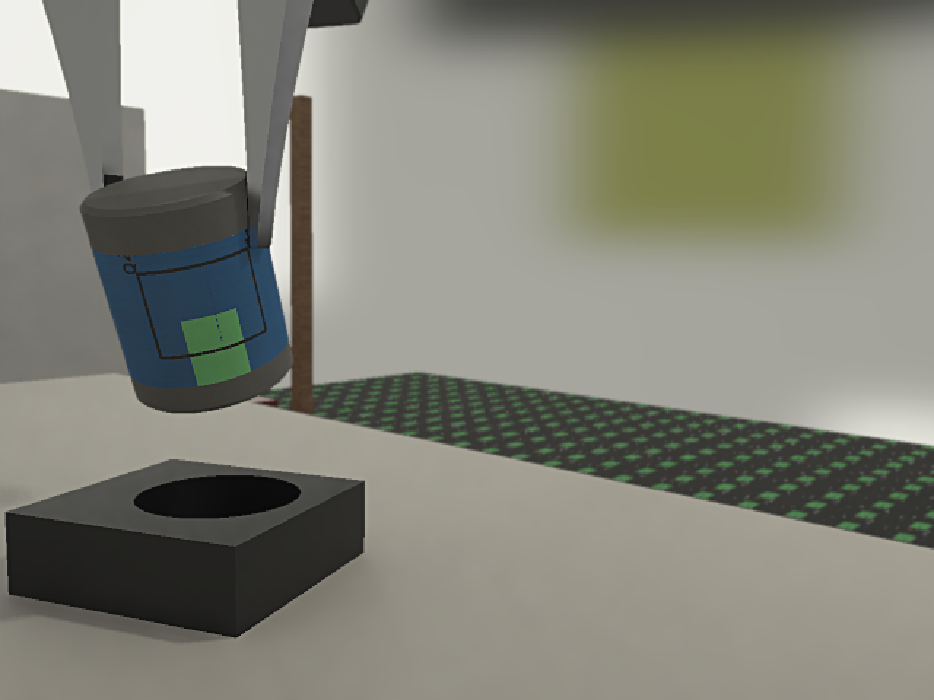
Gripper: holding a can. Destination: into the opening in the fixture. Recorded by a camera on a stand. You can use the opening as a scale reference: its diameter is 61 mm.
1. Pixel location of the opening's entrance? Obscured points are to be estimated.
(219, 495)
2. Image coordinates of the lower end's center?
(216, 377)
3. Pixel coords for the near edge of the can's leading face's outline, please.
(221, 408)
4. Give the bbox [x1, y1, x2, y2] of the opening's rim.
[133, 475, 300, 518]
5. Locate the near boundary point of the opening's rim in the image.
(219, 518)
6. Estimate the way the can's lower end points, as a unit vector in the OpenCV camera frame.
[0.11, 0.90, 0.42]
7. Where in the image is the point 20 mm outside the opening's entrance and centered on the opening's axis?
(218, 443)
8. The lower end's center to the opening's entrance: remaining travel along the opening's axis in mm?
44.7 mm
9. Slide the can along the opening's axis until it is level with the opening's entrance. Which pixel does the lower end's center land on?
(218, 494)
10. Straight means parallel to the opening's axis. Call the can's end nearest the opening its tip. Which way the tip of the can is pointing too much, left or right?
It points too much to the right.
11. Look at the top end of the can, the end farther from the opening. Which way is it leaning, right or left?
Left
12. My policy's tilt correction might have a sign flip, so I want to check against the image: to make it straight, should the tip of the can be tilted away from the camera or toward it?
The tip should be tilted toward the camera.
